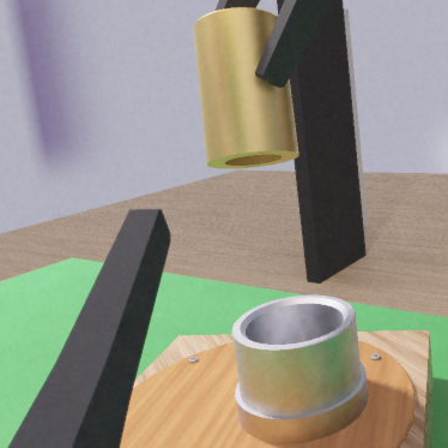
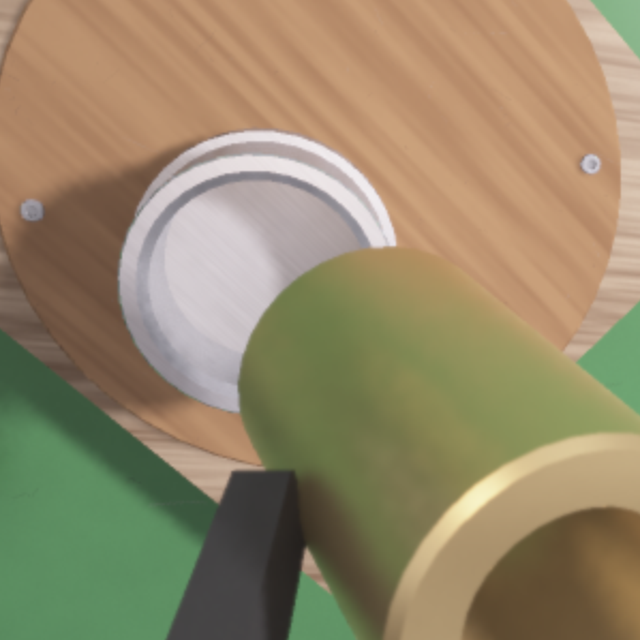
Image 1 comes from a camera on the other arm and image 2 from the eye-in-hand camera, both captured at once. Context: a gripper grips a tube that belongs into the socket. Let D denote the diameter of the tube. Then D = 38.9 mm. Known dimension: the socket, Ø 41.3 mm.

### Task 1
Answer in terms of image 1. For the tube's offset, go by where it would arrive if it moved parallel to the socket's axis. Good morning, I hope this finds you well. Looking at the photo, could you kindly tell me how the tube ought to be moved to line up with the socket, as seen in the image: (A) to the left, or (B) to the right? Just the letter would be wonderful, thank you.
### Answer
B
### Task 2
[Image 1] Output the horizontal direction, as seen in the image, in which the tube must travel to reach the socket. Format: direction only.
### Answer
right
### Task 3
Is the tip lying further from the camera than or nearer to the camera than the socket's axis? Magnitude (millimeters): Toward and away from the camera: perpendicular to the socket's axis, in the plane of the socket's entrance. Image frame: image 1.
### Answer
16 mm further
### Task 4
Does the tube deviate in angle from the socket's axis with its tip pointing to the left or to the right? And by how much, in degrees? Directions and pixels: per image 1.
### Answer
0.0 degrees
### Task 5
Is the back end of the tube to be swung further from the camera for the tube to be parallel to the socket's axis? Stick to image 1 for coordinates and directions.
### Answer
No
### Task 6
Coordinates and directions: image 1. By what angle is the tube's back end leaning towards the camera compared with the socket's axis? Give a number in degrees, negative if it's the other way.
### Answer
-17.2
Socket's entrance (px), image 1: (294, 318)
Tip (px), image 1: (253, 160)
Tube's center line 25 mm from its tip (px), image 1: (247, 103)
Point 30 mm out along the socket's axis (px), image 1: (286, 250)
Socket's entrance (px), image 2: (261, 288)
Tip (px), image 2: (378, 377)
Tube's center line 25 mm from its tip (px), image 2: (442, 455)
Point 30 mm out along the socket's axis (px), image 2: (253, 325)
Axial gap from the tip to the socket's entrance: 67 mm
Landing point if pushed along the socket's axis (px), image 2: (360, 283)
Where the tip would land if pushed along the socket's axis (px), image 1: (271, 307)
